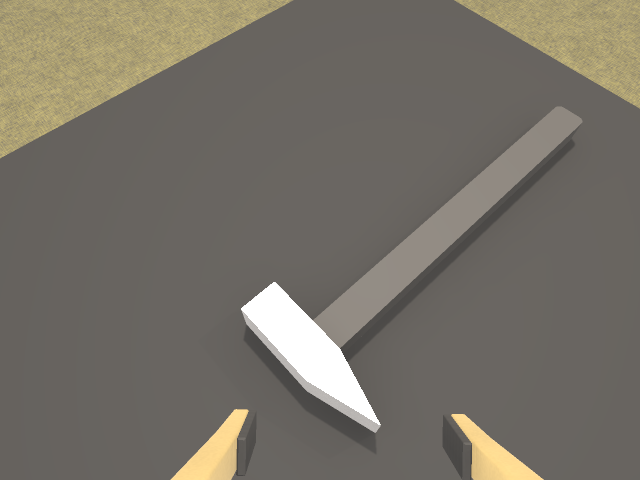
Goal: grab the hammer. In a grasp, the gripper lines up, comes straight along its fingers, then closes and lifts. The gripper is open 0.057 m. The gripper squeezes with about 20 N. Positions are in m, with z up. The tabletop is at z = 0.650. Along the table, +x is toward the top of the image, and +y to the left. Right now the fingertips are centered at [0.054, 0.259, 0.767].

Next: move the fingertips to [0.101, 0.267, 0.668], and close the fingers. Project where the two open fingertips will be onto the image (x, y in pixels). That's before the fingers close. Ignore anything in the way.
[265, 363] and [371, 365]

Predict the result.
It's held firmly, and lifts cleanly.

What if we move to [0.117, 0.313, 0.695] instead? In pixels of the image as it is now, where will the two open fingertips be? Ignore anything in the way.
[172, 317] and [285, 319]
